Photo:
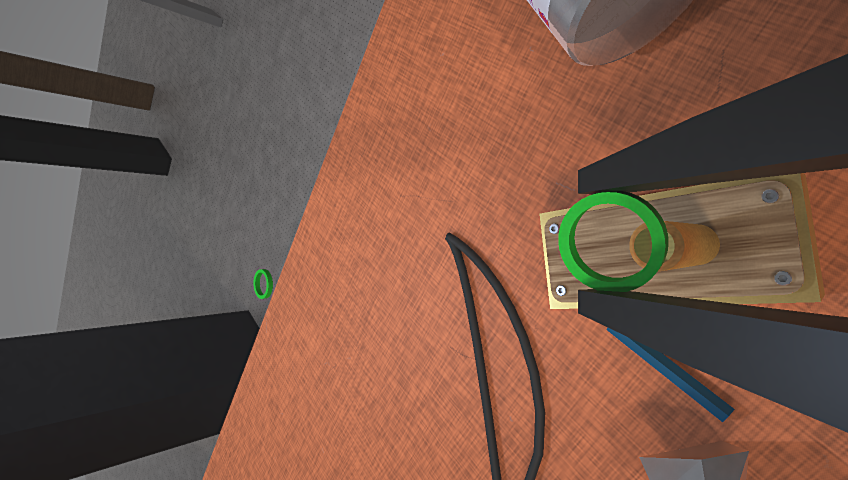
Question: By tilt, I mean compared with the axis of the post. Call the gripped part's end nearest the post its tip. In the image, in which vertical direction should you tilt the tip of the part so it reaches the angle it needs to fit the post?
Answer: Down
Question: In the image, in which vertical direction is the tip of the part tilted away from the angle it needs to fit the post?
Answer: Up
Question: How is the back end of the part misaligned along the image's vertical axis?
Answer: Tilted down
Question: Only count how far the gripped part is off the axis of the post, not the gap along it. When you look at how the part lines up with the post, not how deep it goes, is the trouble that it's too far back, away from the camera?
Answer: Yes
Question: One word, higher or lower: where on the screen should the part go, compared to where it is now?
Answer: lower
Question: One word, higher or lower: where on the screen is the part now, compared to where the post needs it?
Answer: higher
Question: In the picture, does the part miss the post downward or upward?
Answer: It misses upward in the picture.
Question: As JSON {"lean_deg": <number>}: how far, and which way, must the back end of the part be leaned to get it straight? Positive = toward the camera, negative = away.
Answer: {"lean_deg": -5.2}
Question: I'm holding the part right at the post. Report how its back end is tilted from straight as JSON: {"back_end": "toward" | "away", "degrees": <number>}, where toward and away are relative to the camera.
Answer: {"back_end": "toward", "degrees": 5.2}
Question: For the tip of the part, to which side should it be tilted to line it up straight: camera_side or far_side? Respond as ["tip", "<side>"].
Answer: ["tip", "camera_side"]
